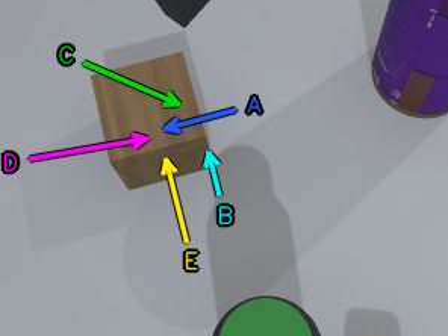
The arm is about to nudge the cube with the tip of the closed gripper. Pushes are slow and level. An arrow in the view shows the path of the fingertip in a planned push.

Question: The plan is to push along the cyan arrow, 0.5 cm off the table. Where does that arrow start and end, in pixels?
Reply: From (219, 194) to (208, 153)

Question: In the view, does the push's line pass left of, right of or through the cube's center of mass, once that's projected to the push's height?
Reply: Right of it

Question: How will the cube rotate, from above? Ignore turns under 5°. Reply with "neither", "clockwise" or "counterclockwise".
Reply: counterclockwise
